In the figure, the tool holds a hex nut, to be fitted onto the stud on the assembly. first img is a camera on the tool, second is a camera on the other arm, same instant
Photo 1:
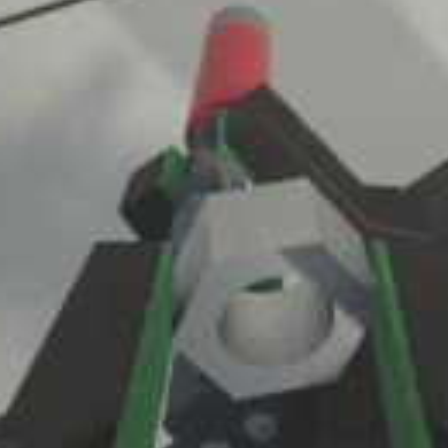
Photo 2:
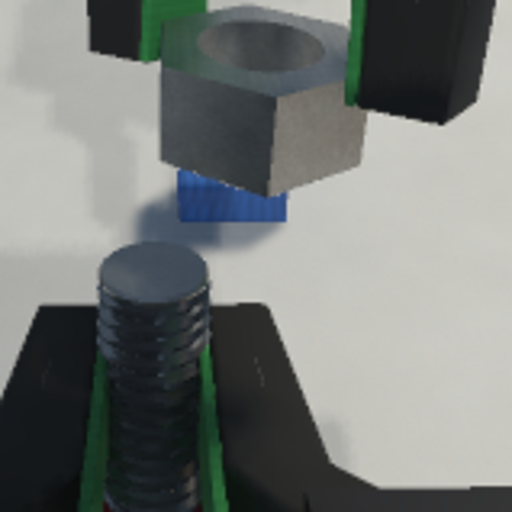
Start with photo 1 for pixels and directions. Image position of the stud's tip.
(214, 234)

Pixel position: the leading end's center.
(266, 251)

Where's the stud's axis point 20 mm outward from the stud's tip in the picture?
(201, 346)

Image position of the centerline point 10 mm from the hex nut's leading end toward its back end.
(276, 321)

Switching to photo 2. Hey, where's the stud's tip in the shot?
(154, 267)

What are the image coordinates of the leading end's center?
(253, 135)

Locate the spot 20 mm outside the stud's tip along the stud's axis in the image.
(154, 81)

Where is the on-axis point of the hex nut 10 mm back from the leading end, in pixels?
(260, 46)

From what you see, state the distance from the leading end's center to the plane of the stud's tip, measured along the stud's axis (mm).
13.7 mm

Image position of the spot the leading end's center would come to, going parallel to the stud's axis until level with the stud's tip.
(249, 259)

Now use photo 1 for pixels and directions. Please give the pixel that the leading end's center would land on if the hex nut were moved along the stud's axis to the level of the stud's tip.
(267, 185)

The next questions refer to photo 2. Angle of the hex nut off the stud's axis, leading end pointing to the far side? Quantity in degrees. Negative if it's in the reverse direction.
+9

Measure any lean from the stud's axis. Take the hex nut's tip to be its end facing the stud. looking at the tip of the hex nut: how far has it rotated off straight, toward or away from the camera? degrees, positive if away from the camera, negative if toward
+9°

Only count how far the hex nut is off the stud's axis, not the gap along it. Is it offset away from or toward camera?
Away

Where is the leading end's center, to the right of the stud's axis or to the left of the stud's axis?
Right

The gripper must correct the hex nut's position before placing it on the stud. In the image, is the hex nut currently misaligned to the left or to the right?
To the right

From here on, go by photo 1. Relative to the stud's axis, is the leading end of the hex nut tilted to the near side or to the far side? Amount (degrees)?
Near side, 6 degrees
